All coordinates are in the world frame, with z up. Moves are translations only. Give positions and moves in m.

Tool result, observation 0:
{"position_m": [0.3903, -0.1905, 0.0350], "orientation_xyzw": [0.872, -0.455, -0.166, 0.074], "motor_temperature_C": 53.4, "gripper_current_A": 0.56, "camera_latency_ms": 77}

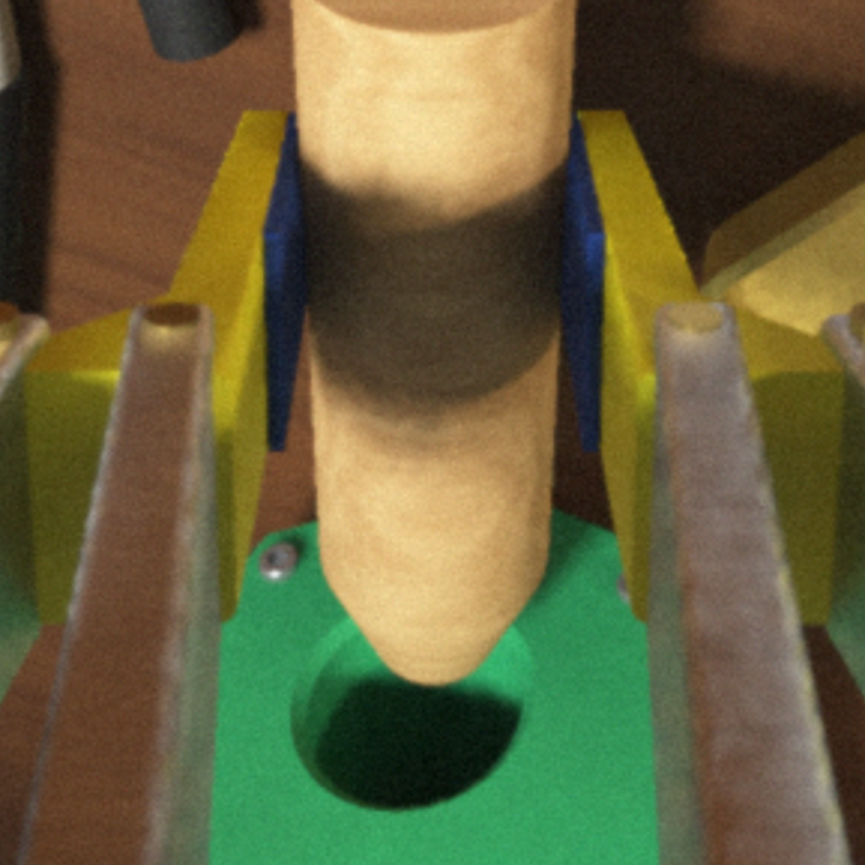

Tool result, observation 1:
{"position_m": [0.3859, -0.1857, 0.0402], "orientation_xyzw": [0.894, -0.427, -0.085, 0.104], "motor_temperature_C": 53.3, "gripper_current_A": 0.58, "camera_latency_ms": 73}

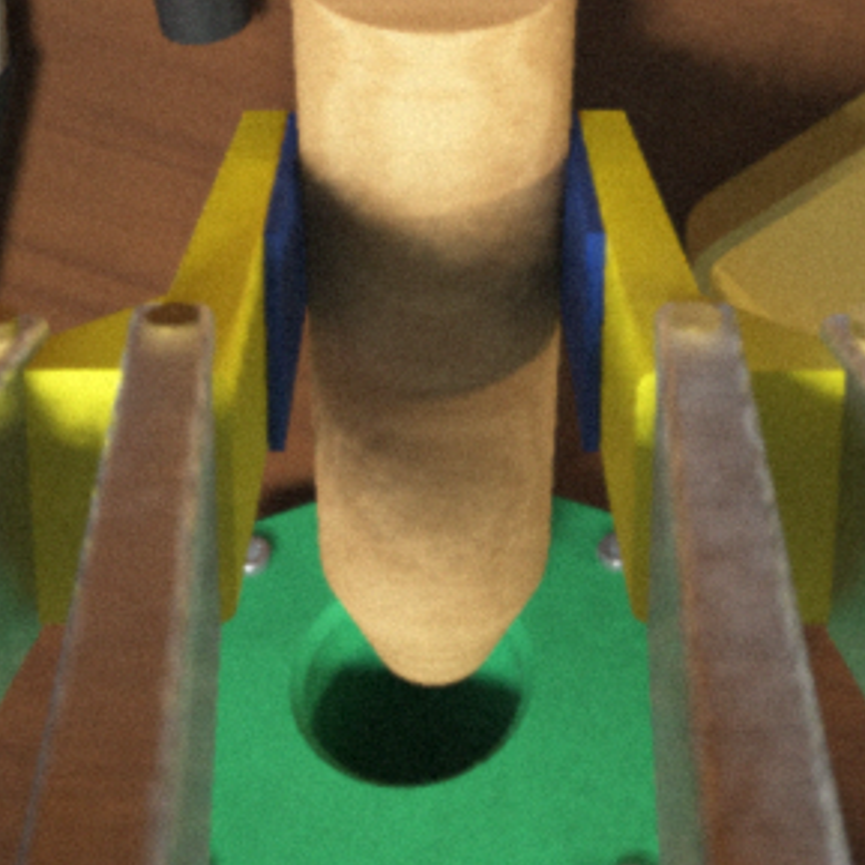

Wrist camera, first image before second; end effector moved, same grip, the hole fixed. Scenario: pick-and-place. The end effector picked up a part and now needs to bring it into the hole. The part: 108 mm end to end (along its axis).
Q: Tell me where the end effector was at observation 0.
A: [0.3903, -0.1905, 0.0350]
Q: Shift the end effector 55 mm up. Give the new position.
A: [0.3859, -0.1857, 0.0952]
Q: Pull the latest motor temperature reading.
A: 53.3 C
